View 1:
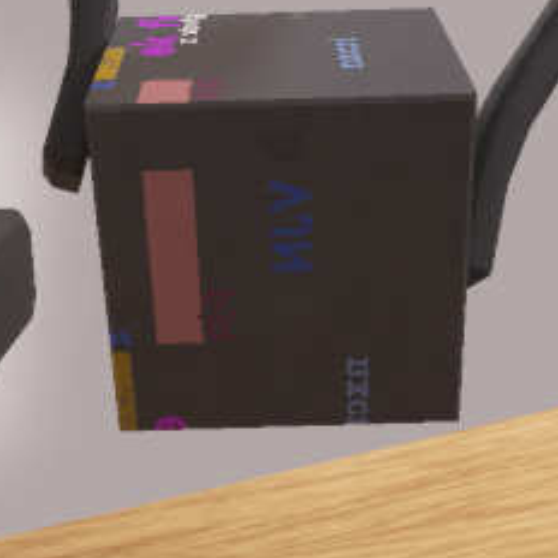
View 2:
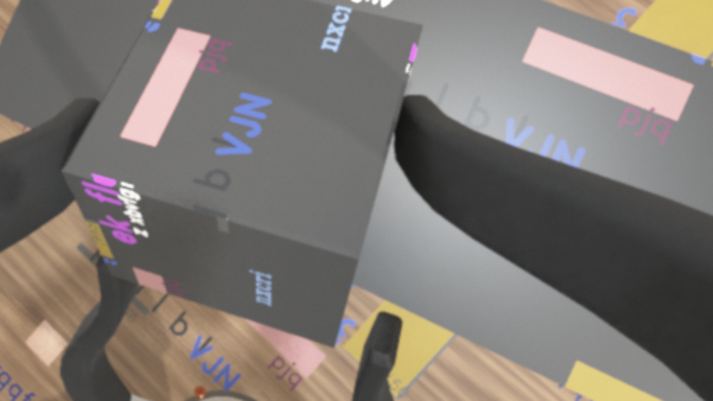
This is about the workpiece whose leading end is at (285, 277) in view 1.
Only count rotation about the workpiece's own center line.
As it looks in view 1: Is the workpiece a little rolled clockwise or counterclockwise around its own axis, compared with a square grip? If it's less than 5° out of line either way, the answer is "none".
Counterclockwise
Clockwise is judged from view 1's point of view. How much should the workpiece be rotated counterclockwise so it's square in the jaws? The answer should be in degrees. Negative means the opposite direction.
-18
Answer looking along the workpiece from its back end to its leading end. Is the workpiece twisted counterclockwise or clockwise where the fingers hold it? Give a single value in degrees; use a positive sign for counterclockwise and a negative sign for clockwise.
-18
